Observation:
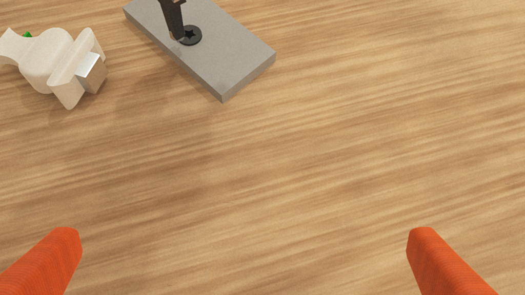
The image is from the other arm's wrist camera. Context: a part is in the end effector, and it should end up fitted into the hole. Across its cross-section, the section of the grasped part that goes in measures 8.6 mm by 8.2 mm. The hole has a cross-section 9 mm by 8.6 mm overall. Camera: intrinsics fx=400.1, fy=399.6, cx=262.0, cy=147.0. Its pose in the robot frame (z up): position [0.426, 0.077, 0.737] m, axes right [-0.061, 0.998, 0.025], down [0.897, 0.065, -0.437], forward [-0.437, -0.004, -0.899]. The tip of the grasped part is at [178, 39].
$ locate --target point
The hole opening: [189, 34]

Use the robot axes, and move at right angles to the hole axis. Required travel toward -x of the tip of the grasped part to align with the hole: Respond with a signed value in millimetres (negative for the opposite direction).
9.0
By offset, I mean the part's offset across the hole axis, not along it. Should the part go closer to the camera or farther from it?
Farther
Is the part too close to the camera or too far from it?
Too close
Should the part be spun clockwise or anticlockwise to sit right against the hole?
anticlockwise
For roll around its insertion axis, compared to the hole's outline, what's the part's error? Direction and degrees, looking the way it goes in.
Clockwise 9°
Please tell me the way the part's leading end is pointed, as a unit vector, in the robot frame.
[0.00, 0.00, -1.00]
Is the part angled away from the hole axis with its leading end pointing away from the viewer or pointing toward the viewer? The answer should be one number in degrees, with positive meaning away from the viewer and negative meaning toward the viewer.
0
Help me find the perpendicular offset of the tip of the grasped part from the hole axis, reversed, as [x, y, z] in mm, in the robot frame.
[-9.0, 4.9, 0.0]
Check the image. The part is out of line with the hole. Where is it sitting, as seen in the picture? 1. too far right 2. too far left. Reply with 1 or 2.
2
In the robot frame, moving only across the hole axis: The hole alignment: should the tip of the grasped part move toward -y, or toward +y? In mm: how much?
4.9 mm +y
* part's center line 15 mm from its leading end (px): [174, 22]
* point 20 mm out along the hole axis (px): [184, 11]
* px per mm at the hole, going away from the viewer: 1.2
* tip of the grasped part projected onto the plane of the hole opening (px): [179, 44]
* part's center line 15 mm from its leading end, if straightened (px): [174, 22]
